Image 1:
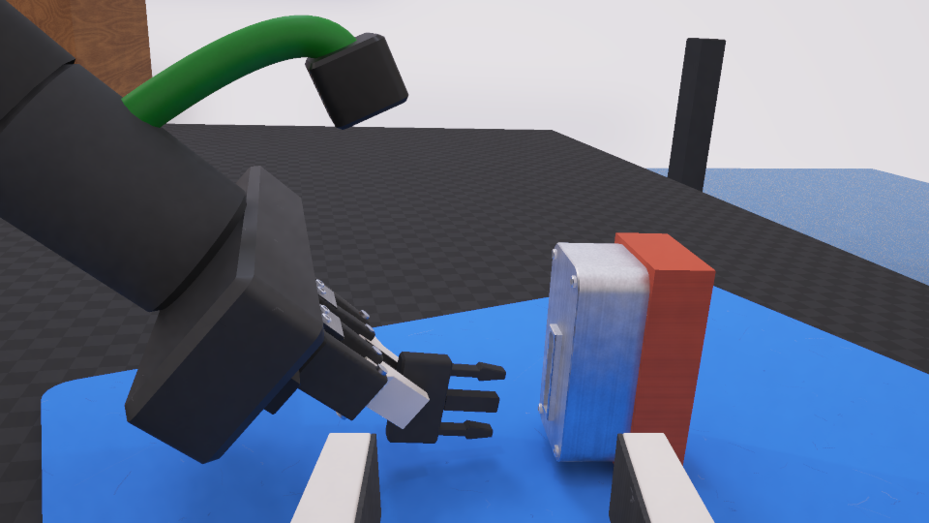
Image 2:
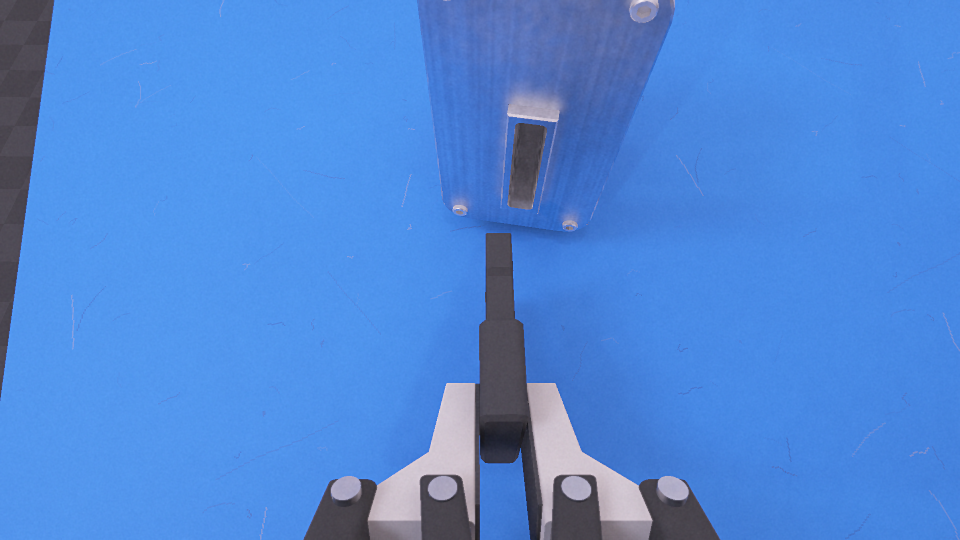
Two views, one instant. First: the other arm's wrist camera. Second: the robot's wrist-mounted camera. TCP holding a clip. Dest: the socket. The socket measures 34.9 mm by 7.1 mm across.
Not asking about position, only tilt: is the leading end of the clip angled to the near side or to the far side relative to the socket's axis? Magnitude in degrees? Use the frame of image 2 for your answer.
Far side, 9 degrees

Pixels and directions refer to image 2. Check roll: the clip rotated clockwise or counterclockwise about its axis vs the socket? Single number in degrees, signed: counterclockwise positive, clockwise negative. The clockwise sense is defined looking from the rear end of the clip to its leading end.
1

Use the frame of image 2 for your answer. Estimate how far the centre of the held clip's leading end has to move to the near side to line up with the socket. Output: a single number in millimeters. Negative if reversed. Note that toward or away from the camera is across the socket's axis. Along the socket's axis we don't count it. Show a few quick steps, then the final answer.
Image 2: leading end at (496, 268), socket at (524, 171)
Image 1: leading end at (496, 402), socket at (548, 372)
Let g be the gap along the axis, d the offset away from image 2's camera, and s the offset to the right in image 2
s ≈ -3.2 mm
In image 2 it looks 25.3 mm out along the axis: 0.81 g + 0.58 d + 0.01 s = 25.3
In image 1 it looks 12.3 mm across the axis (down is positive): 0.88 d + 0.48 s = 12.3
Solving: g = 20.0 mm, d = 15.7 mm
=> 15.7

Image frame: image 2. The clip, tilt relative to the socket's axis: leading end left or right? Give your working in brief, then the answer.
Leading end at (496, 268)
30 mm back along its center line: (499, 379)
If it were straight, that would be at (478, 382)
The difference has a component of 20.6 px right
At about 4.34 px/mm, that's 20.6 / 4.34 = 4.7 mm
Its rear end leans asin(4.7 / 30) = 9° that way, so its leading end points left
=> Left
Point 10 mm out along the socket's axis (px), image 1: (524, 372)
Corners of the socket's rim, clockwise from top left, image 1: (550, 330), (553, 337), (546, 414), (543, 405)
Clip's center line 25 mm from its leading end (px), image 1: (439, 399)
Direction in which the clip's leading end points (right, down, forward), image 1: [0.95, 0.11, 0.30]
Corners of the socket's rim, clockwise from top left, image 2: (515, 122), (547, 126), (532, 210), (507, 206)
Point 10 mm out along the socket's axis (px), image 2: (519, 205)
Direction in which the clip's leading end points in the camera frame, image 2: [0.00, -0.84, 0.55]
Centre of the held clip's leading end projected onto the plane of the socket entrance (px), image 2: (507, 203)
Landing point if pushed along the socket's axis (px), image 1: (543, 401)
